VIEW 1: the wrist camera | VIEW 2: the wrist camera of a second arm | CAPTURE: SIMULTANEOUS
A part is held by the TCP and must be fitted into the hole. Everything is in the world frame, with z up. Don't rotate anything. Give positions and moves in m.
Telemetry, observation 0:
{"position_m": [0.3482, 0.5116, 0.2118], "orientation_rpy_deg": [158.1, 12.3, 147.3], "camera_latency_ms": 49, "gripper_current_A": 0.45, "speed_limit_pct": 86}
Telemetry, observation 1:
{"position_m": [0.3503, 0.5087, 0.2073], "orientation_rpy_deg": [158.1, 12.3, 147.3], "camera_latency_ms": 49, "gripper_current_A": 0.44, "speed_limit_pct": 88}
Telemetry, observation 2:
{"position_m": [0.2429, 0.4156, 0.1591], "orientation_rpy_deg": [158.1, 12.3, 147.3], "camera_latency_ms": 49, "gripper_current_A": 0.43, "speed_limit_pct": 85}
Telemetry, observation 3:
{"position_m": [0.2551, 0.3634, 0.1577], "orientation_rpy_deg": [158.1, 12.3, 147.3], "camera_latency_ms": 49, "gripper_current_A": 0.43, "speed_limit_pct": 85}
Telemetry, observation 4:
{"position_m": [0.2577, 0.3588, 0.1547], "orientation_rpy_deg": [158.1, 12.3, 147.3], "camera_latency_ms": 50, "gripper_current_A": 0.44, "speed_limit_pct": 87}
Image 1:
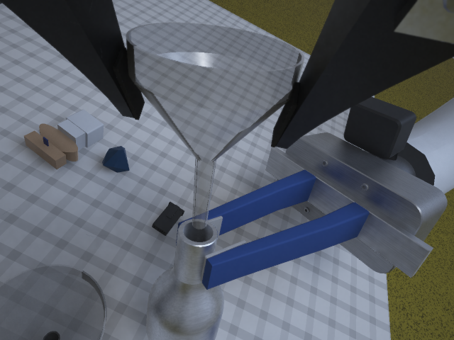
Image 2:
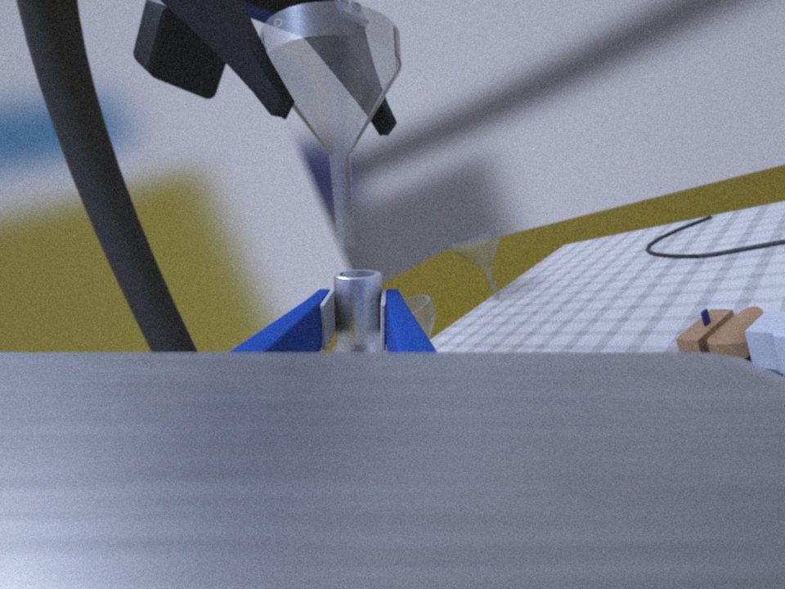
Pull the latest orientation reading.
[158.1, 12.3, 147.3]
